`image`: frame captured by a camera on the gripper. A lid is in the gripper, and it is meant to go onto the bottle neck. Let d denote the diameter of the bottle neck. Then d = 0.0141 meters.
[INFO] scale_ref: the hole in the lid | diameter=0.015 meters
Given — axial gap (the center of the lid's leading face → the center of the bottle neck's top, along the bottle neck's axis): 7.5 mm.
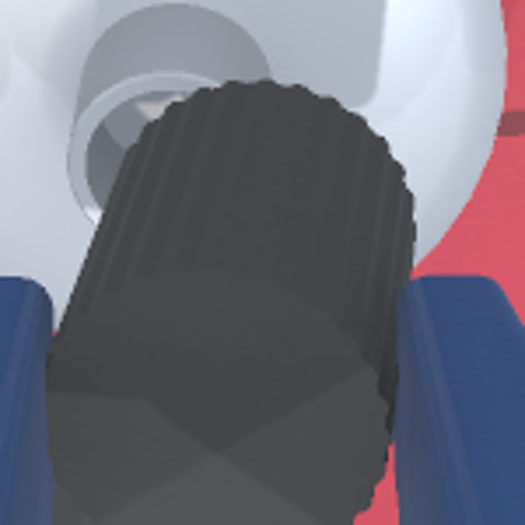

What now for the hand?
Swing the lid's back end 6° right, pivoting on its leading end. Move the lid 6.4 mm left. Then guide it straight on.
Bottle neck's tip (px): (169, 167)
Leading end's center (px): (263, 218)
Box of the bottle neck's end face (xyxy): [66, 73, 273, 258]
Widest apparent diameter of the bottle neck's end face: 207 px
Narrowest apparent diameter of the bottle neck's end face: 184 px
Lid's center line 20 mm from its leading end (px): (223, 380)
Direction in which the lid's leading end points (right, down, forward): [0.13, -0.36, 0.92]
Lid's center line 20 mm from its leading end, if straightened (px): (261, 383)
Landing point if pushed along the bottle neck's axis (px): (264, 166)
